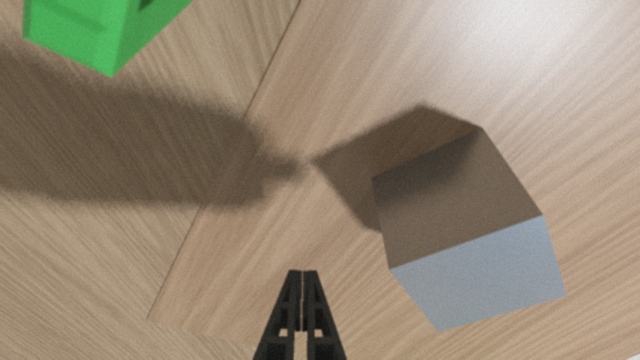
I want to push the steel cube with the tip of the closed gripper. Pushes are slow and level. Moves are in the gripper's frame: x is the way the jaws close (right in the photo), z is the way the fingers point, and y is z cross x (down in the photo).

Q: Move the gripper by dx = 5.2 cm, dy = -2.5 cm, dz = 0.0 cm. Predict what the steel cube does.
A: It slides, and turns clockwise by about 40° (seen from above).

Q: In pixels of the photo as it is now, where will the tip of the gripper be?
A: (462, 234)
